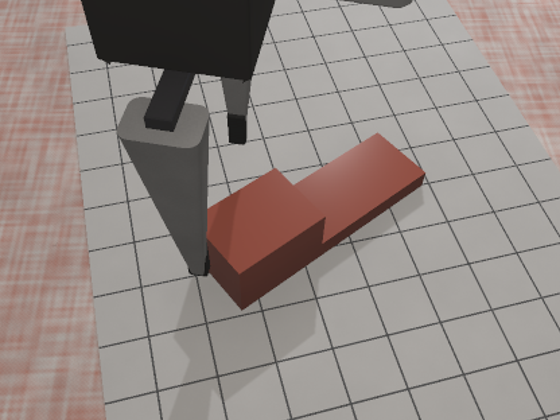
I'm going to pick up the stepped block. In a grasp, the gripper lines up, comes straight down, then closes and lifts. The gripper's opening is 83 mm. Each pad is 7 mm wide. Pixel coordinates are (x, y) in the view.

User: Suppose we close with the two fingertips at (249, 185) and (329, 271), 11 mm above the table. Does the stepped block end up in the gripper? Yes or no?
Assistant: Yes
